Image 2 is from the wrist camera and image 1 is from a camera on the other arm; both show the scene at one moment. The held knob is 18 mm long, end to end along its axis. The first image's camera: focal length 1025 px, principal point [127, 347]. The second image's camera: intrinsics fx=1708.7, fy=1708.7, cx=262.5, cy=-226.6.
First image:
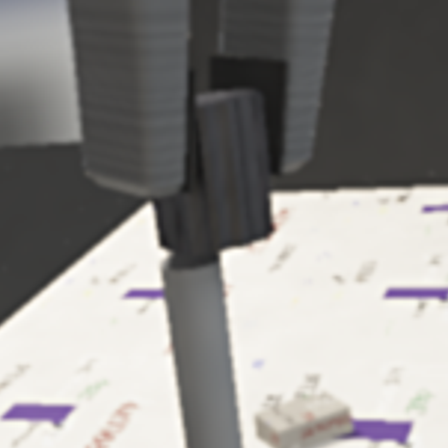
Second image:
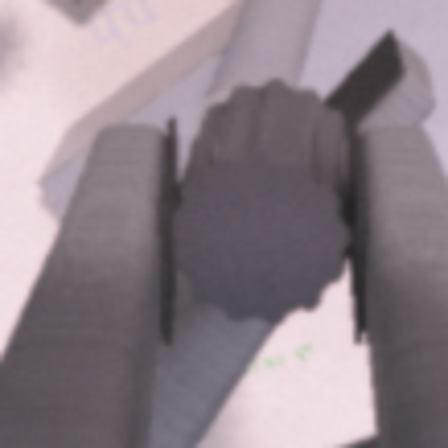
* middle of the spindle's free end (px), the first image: [190, 259]
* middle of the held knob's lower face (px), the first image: [216, 239]
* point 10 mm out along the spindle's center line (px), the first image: [180, 186]
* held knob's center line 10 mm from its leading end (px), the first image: [207, 164]
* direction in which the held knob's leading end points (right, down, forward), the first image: [0.14, 0.94, 0.31]
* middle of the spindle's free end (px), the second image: [241, 127]
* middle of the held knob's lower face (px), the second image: [273, 157]
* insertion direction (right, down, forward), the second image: [0.13, -0.22, 0.97]
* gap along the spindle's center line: 2.0 mm
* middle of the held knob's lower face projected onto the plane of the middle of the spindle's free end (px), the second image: [276, 148]
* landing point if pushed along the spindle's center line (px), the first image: [217, 253]

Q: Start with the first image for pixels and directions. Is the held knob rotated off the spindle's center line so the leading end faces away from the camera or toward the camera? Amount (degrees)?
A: 5° toward

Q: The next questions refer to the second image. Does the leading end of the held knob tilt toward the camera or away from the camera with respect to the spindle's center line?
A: away
